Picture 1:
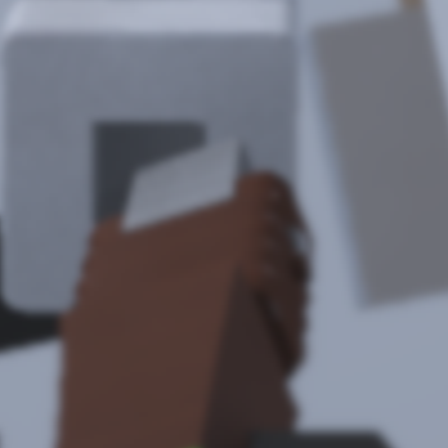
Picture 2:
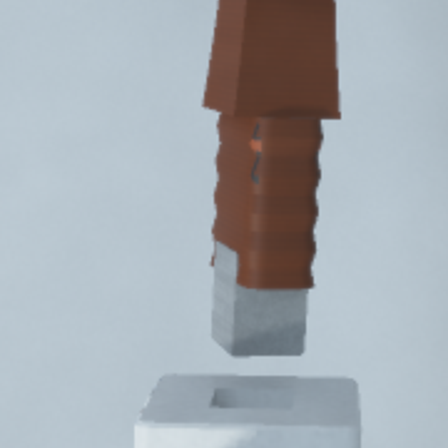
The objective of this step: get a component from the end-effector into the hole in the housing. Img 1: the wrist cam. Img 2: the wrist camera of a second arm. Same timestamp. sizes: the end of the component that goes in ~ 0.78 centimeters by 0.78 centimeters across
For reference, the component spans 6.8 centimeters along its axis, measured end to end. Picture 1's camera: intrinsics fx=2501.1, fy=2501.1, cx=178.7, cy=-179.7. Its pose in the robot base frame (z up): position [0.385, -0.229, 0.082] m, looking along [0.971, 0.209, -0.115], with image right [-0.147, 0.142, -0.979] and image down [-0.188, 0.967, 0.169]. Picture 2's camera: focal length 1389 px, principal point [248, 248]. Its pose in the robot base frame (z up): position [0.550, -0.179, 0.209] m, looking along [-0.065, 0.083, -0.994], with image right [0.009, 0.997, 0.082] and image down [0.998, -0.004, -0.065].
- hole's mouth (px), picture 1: [148, 175]
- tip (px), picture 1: [208, 199]
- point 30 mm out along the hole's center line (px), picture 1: [118, 351]
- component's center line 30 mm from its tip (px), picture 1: [173, 407]
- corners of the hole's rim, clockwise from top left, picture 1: [91, 120], [205, 122], [205, 230], [91, 228]
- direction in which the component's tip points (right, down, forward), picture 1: [0.08, -0.26, 0.96]
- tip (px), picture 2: [256, 347]
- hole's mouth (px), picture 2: [253, 398]
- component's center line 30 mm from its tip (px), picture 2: [272, 58]
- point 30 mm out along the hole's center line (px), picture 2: [255, 101]
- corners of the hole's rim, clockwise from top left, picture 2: [216, 388], [294, 389], [292, 409], [208, 407]
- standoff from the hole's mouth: 4 mm
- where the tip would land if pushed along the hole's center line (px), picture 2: [256, 388]
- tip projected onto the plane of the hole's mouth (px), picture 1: [210, 177]

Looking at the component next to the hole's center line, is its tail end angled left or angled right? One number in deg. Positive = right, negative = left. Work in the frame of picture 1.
-2

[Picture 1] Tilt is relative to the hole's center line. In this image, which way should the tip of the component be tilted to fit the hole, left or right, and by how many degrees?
Left, 2 degrees

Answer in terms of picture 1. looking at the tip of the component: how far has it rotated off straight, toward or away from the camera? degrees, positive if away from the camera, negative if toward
-3°

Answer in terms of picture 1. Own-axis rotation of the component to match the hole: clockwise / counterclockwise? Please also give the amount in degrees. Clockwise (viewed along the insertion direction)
clockwise, 21°

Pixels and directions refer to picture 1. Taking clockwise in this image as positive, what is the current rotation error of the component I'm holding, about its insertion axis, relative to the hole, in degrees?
-21°

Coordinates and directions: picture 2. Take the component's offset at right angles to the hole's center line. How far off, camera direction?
5 mm too far from the camera.
